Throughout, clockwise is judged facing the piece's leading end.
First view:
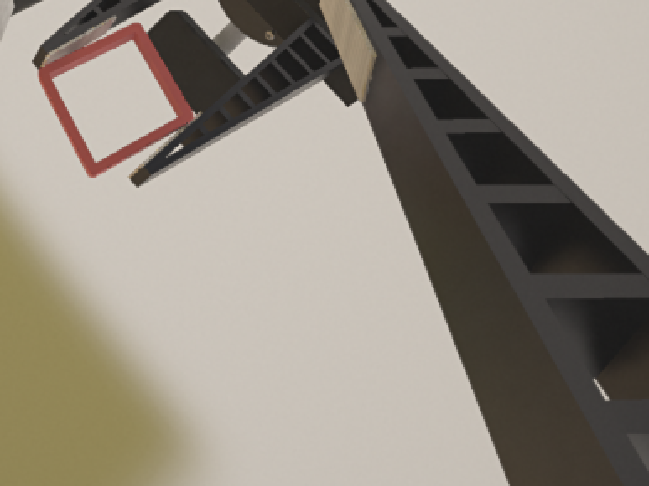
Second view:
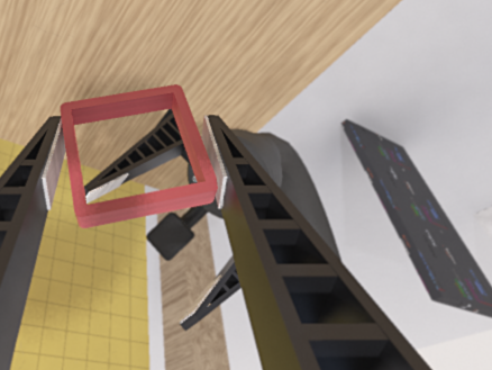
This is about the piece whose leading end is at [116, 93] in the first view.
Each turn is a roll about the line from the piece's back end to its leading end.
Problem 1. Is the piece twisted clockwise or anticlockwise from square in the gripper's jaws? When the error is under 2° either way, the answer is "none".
Clockwise
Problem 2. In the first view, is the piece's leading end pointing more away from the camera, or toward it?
Toward
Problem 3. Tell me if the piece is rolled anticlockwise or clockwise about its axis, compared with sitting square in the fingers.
Clockwise
